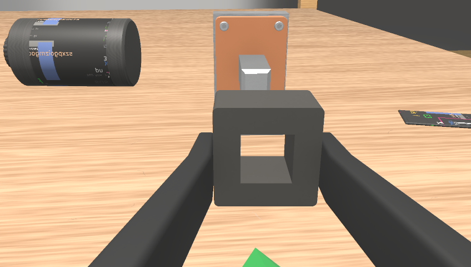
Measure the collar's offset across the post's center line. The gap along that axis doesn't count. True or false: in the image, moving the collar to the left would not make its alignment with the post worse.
False
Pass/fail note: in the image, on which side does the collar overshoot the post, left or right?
Left
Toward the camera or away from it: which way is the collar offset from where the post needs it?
Toward
